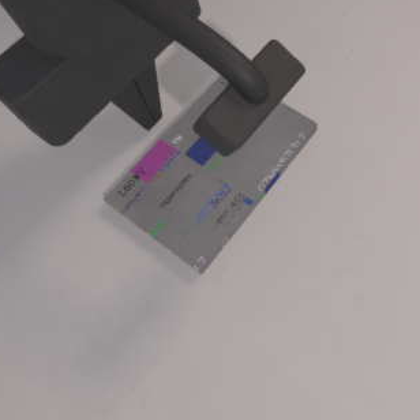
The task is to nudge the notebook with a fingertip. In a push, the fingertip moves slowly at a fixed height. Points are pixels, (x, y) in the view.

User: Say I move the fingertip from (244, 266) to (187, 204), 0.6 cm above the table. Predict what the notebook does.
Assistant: It slides, and turns clockwise by about 20° (seen from above).
